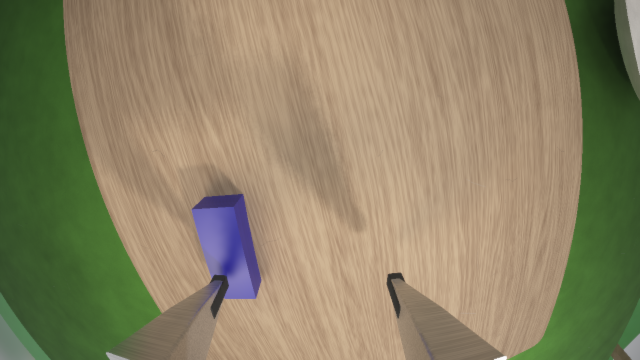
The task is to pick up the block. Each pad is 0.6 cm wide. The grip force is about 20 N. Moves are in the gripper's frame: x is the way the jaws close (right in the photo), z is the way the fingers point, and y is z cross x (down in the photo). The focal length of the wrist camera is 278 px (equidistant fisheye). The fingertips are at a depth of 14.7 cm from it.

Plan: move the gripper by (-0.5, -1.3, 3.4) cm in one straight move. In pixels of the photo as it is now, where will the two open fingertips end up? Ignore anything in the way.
(231, 234) and (369, 232)

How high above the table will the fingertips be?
-0.9 cm

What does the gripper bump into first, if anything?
The block

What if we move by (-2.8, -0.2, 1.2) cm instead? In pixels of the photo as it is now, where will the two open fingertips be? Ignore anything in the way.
(191, 264) and (336, 267)

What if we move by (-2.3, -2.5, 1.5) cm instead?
(193, 231) and (345, 231)
